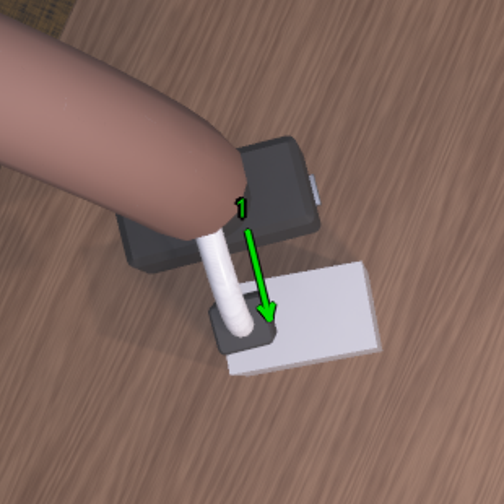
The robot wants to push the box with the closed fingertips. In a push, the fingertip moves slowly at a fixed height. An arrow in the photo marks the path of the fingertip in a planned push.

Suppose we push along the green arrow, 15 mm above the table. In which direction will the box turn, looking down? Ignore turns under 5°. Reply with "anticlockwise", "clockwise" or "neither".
anticlockwise
